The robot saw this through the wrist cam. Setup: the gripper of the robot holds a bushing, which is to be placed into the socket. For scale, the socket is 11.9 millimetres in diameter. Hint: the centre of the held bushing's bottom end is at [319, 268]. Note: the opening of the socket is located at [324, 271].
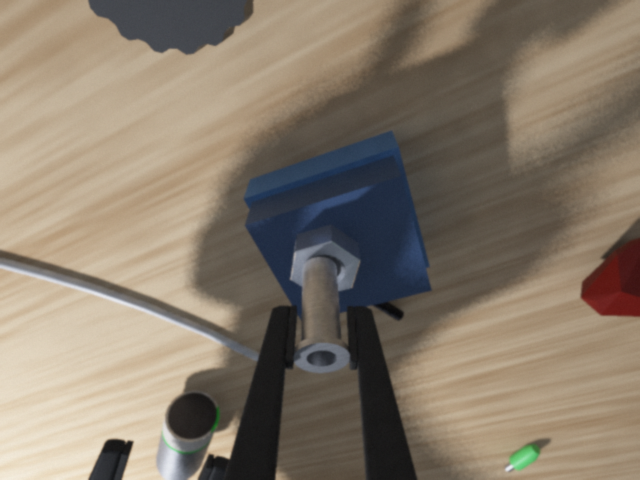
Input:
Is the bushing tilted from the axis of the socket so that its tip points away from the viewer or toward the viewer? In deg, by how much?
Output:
6 deg toward

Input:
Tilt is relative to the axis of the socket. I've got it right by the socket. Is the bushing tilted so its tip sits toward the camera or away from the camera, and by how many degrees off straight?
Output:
Tip toward the camera, 6°

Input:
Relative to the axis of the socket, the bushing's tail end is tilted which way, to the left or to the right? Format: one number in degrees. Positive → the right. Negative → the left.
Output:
2

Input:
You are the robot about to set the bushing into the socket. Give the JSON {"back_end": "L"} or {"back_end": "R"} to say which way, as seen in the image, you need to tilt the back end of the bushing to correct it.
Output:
{"back_end": "L"}

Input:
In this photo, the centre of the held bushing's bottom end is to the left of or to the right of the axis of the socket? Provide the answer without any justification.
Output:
Left

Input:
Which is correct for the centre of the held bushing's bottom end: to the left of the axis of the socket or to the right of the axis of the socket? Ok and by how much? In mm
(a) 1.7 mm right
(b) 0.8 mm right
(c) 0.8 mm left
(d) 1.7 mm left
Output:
d

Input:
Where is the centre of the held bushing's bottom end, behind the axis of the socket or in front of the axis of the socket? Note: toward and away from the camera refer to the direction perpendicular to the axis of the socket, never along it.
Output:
In front
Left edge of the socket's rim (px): [307, 270]
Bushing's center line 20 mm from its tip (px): [320, 317]
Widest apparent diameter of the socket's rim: 34 px
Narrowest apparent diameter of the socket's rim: 26 px
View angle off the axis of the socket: 41 deg
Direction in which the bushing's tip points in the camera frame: [-0.02, -0.67, 0.74]

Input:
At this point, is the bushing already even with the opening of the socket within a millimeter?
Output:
Yes
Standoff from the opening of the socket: 0.8 mm
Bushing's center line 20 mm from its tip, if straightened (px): [319, 313]
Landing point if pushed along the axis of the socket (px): [319, 267]
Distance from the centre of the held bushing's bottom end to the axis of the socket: 2.3 mm
